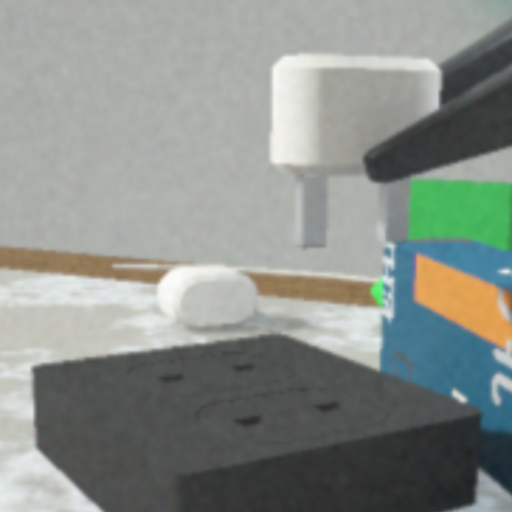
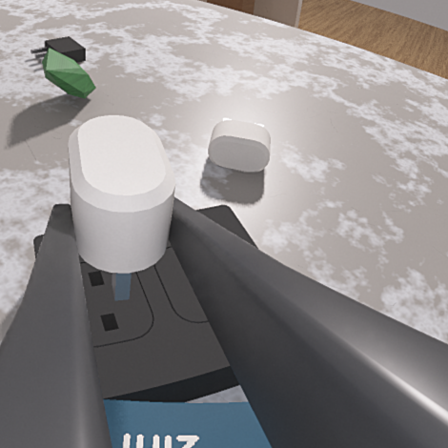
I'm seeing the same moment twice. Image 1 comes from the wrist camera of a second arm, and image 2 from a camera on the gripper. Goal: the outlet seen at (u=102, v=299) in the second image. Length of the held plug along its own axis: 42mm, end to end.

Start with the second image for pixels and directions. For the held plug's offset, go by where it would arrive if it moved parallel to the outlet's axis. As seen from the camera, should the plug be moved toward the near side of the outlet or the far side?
far

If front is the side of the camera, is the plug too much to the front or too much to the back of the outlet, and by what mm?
Too much to the front, 15 mm.

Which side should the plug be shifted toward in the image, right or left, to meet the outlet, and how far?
Left, 4 mm

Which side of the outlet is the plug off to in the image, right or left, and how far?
Right, 4 mm

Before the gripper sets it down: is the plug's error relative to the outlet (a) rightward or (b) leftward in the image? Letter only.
a

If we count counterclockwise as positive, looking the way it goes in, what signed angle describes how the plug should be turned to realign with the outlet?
7°
